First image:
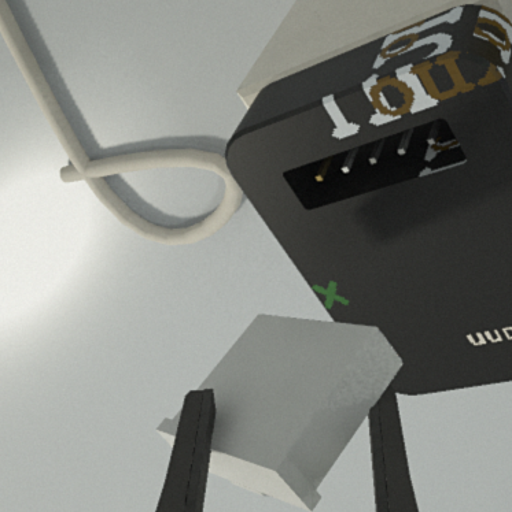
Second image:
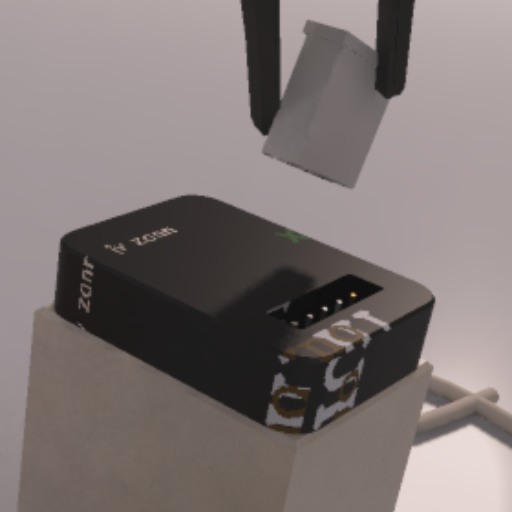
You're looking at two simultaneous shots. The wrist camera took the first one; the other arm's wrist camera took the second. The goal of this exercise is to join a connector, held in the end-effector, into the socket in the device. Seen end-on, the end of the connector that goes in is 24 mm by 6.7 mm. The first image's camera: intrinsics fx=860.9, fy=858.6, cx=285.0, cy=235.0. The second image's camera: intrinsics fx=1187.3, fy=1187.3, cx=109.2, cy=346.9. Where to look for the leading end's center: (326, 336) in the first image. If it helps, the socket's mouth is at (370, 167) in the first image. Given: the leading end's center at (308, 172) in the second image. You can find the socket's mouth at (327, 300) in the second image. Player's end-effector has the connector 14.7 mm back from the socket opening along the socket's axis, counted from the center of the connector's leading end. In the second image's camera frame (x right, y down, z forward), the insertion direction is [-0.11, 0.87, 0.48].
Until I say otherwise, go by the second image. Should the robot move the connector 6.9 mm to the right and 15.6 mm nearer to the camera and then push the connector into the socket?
No. Swing the connector's rear end 10 degrees to the left and 20 degrees nearer to the camera, pivoting on its leading end. Roll it 3 degrees clockwise, as seen from its rear end. Then make that move, and slide it straight in.
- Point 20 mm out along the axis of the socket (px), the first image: (330, 270)
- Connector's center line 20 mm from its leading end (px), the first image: (233, 459)
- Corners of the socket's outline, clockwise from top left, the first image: (280, 172), (444, 116), (468, 161), (306, 211)
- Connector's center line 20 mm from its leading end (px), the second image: (355, 54)
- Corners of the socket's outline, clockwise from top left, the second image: (264, 312), (349, 273), (385, 288), (301, 330)
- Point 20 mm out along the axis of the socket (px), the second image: (353, 180)
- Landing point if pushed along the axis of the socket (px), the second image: (292, 254)
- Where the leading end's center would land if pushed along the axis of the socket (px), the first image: (353, 261)
